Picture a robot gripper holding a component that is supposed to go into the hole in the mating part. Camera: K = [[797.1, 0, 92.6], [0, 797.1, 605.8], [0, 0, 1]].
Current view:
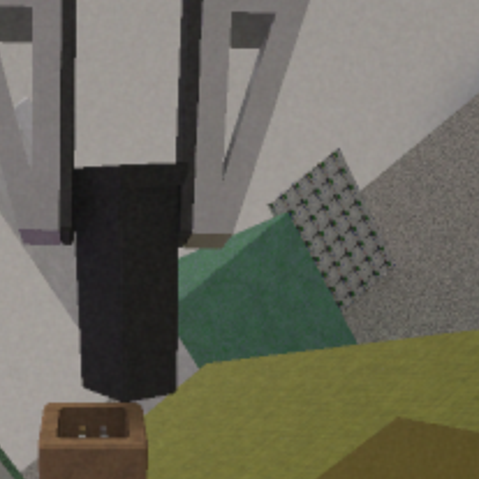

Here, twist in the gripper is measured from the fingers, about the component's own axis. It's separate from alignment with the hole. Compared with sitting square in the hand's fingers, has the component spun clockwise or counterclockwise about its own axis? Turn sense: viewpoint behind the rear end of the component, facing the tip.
counterclockwise
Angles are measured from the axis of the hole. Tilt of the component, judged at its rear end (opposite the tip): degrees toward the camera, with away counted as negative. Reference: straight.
-5°
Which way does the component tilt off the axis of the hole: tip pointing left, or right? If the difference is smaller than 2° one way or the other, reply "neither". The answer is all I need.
right
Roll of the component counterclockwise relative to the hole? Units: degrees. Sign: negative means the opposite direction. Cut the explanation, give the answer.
30
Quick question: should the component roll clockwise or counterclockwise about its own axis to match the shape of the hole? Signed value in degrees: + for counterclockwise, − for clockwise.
-30
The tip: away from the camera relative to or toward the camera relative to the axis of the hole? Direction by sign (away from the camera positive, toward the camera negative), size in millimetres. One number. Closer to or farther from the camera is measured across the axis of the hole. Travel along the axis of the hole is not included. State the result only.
3
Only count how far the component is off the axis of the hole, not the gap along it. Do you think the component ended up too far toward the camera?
No
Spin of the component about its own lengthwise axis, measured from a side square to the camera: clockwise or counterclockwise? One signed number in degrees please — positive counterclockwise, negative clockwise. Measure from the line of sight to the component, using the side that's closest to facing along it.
32
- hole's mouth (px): [93, 422]
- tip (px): [128, 390]
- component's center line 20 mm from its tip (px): [124, 195]
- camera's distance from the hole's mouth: 9.3 cm
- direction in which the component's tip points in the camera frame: [0.04, 0.88, 0.47]
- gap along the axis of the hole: 3 mm
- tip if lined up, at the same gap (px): [93, 400]
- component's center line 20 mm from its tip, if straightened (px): [133, 196]
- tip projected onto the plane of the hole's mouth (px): [128, 412]
